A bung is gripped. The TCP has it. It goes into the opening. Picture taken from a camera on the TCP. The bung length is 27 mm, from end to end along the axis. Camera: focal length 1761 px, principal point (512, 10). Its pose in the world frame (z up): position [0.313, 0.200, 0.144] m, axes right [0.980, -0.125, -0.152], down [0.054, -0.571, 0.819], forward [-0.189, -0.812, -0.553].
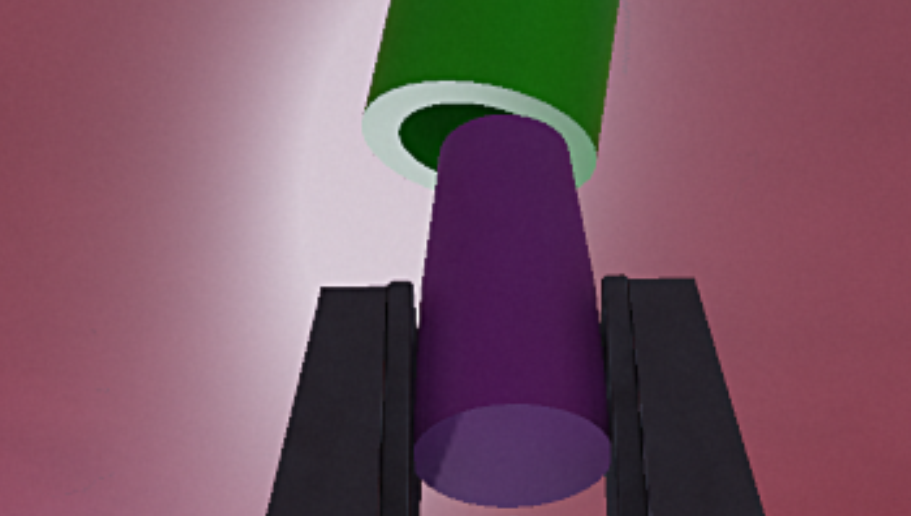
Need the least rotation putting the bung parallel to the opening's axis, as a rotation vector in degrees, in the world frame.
[9, -11, 0]
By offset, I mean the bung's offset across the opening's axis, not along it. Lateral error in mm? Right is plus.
2.3 mm
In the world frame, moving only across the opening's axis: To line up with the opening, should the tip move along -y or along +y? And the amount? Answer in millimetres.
-y, 4.7 mm
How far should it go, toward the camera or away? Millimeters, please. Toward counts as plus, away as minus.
-5.3 mm
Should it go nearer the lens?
No
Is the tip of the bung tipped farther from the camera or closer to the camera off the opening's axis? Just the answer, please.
Farther
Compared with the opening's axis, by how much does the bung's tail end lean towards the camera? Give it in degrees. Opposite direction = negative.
11
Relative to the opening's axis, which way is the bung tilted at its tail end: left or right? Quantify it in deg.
Right, 9 degrees
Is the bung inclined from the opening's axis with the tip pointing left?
Yes
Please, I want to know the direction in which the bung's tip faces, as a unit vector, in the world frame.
[-0.19, -0.15, -0.97]
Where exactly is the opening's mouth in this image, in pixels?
(478, 145)
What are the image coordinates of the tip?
(504, 156)
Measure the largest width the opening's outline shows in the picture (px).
162 px
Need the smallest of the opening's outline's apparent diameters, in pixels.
79 px
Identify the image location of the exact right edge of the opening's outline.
(558, 160)
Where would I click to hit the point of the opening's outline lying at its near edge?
(485, 105)
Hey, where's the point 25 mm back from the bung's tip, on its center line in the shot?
(511, 428)
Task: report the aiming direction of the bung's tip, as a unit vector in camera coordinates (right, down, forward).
[-0.02, -0.72, 0.69]
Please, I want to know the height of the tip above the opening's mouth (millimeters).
3.5 mm
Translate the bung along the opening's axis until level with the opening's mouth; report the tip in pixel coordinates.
(511, 119)
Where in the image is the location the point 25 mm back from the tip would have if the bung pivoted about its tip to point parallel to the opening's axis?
(452, 451)
